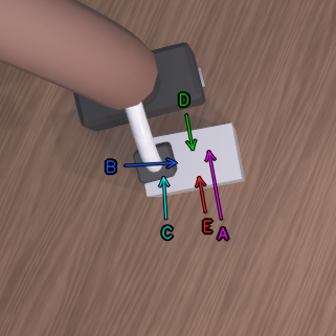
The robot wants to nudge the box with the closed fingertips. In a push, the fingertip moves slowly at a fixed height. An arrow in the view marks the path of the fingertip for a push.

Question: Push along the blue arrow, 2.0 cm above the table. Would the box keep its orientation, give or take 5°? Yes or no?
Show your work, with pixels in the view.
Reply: The push goes from (125, 165) to (175, 162).
In the view, it goes mostly right.
The center of mass is at (193, 161).
The push's line passes through the center of mass.
Pushing right, through the center of mass, slides it with almost no turn.
Answer: Yes
